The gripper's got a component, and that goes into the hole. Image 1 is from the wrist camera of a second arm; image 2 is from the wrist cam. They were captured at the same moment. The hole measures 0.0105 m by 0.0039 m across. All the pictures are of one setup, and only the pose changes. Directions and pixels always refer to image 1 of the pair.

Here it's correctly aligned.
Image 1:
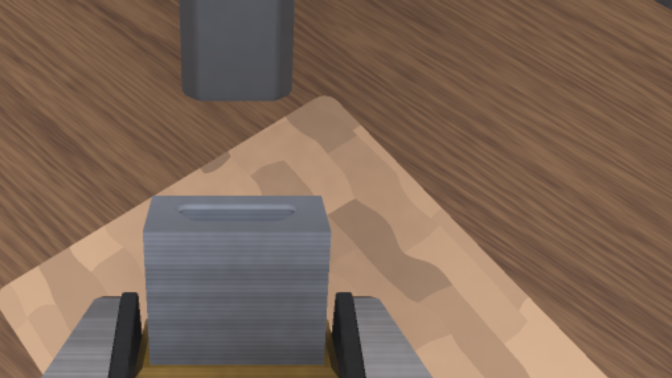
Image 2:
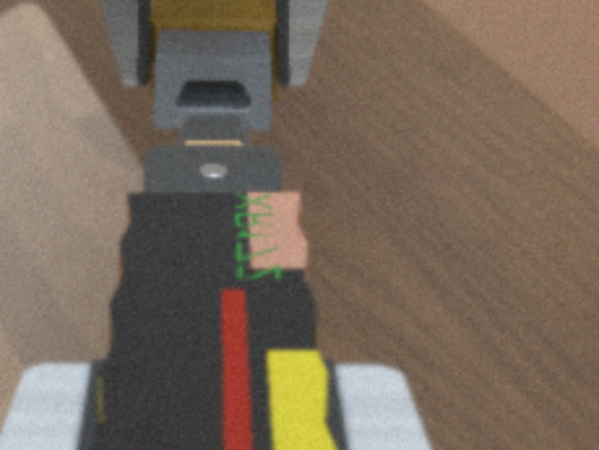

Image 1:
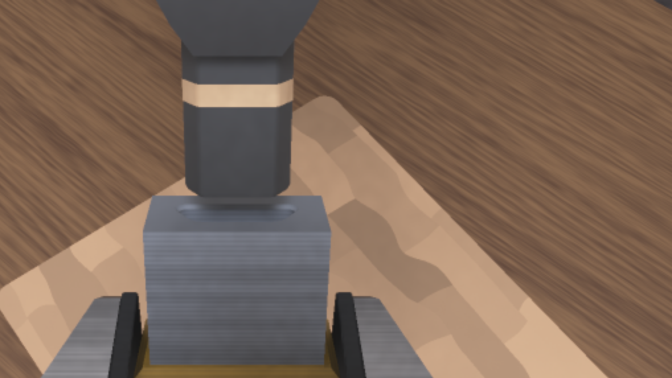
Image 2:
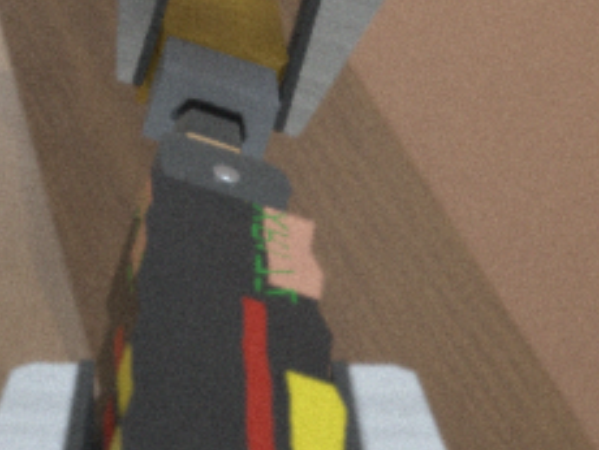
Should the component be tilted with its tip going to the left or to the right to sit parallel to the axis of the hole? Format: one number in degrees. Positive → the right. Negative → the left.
-0.1
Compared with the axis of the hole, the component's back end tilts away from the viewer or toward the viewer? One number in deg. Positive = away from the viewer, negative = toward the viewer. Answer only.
0.0
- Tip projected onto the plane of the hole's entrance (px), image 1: (237, 213)
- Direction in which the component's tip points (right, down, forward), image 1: [0.00, 0.88, 0.47]

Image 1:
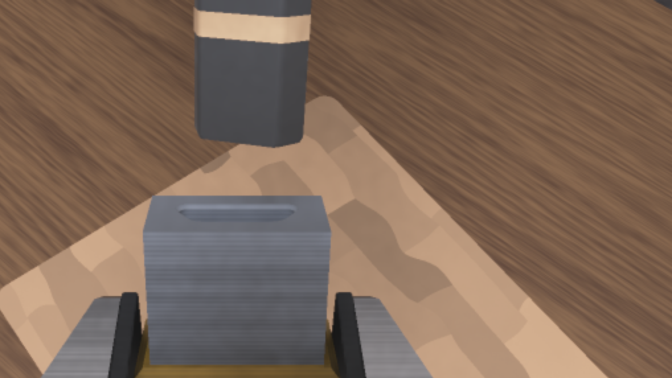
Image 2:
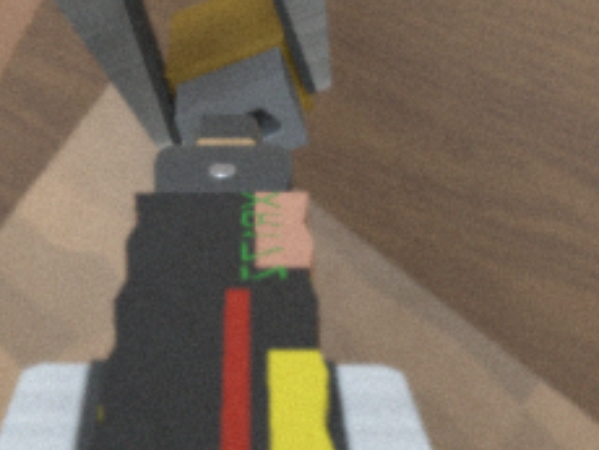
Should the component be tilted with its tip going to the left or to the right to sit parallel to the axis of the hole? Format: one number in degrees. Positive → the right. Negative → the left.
1.4
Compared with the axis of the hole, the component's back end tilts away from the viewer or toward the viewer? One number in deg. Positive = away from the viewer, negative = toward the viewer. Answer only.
-0.4
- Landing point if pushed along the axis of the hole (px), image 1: (242, 231)
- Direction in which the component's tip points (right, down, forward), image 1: [-0.02, 0.88, 0.48]

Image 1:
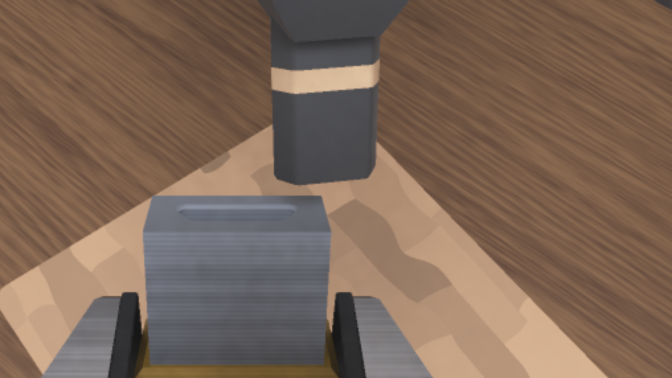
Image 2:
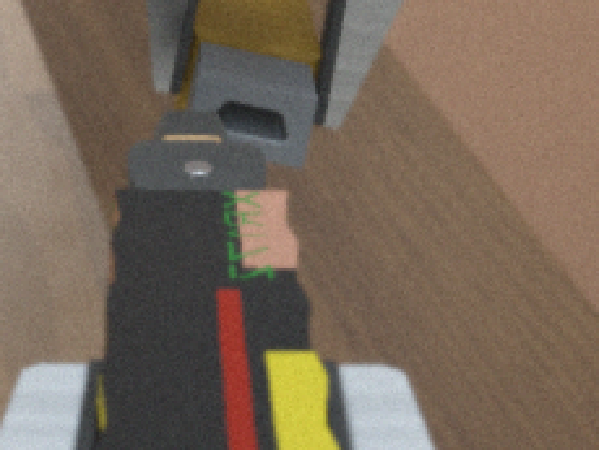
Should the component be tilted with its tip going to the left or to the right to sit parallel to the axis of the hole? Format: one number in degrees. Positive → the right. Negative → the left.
-2.5
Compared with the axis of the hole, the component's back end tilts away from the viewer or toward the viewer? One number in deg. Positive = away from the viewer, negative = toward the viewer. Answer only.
0.0
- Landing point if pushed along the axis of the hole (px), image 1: (326, 211)
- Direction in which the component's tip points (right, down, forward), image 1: [0.04, 0.88, 0.47]

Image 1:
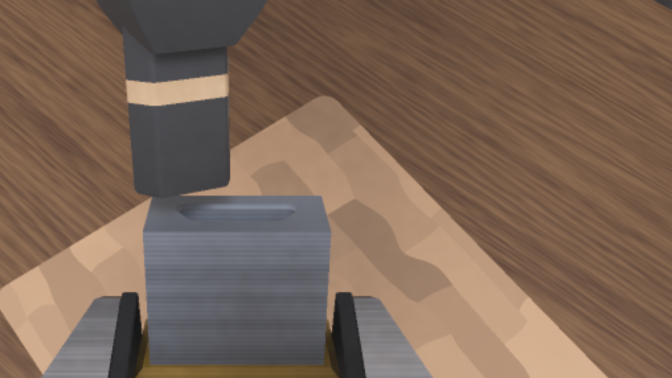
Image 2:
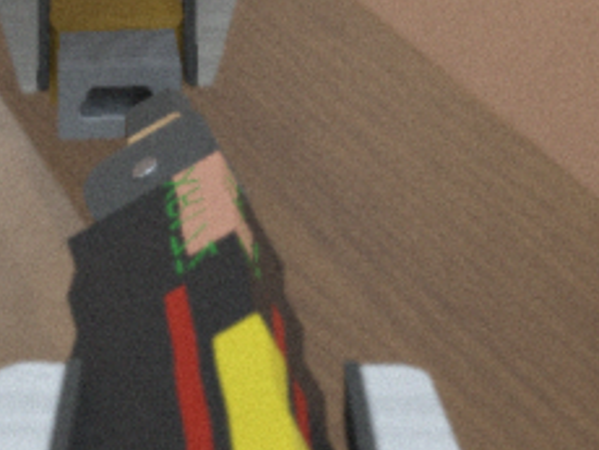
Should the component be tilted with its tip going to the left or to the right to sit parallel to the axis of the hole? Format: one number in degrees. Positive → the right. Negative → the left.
-1.0
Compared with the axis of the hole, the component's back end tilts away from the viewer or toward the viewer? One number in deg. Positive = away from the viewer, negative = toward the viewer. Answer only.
0.1
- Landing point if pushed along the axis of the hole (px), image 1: (189, 213)
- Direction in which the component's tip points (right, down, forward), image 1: [0.02, 0.88, 0.47]
